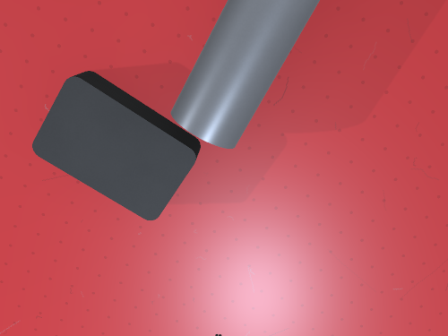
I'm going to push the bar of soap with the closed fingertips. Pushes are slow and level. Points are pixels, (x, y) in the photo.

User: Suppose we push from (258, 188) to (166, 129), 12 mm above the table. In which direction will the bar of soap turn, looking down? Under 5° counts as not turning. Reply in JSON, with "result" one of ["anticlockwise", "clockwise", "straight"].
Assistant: {"result": "anticlockwise"}
